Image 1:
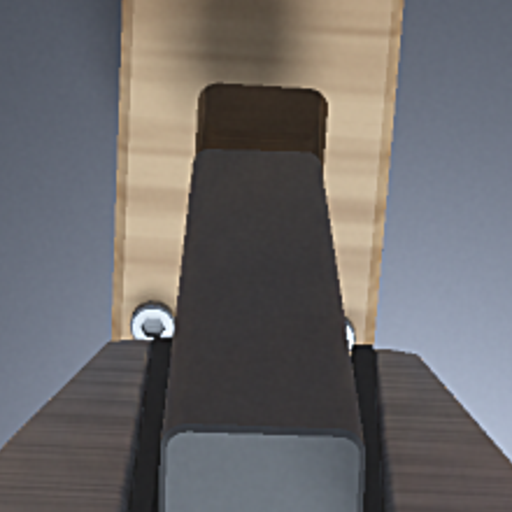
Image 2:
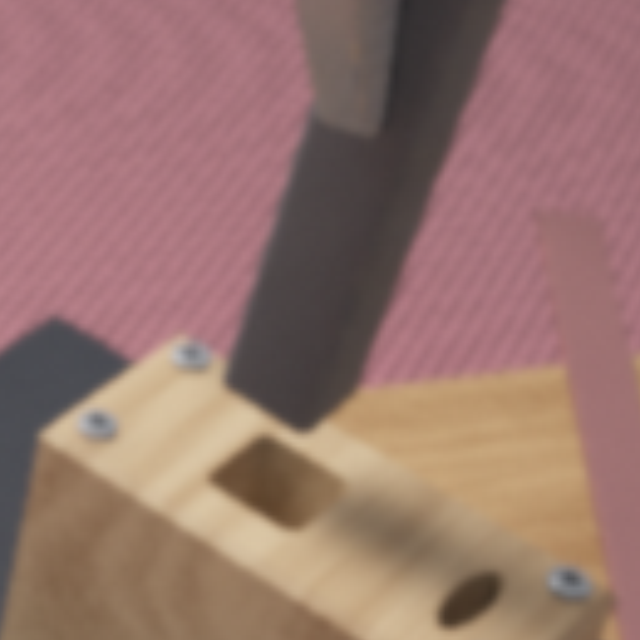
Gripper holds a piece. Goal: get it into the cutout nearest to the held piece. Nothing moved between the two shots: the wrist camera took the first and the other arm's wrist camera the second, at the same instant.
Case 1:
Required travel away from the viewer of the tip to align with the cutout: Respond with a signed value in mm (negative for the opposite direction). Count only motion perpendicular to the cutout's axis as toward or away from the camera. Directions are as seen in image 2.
-1.1
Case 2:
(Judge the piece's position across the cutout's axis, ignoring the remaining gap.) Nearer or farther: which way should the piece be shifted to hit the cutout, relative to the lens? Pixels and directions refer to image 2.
Nearer
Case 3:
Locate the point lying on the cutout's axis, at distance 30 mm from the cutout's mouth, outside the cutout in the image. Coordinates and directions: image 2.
(329, 312)
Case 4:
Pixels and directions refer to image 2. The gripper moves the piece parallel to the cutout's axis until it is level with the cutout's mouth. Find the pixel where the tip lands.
(263, 472)
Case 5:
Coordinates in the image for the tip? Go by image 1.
(255, 211)
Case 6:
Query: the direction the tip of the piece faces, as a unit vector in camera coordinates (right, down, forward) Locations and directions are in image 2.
[-0.13, 0.67, 0.73]
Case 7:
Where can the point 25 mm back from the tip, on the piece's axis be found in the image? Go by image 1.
(256, 285)
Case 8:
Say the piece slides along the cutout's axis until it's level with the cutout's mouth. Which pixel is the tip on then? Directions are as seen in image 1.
(258, 167)
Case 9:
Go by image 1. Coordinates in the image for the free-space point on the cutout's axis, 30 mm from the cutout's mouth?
(255, 236)
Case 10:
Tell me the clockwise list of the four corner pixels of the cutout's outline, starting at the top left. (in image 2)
(199, 479), (264, 429), (356, 485), (293, 538)
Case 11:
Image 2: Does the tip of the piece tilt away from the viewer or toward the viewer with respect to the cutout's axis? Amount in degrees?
Away, 3°
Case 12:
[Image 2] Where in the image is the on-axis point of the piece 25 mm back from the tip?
(338, 246)
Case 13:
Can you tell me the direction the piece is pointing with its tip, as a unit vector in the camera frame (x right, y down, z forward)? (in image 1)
[0.03, -0.26, 0.97]
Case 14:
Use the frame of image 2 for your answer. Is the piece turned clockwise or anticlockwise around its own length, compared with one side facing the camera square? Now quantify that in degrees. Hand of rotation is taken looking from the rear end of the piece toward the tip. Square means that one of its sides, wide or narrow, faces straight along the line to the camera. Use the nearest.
Clockwise, 21°
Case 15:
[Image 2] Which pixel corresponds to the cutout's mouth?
(278, 482)
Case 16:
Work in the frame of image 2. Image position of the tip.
(288, 388)
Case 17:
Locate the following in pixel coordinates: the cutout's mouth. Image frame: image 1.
(260, 147)
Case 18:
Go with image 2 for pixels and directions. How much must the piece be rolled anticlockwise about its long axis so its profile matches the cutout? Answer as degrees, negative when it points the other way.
-1
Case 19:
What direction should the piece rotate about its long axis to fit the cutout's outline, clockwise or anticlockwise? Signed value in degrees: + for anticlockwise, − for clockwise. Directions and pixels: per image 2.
-1
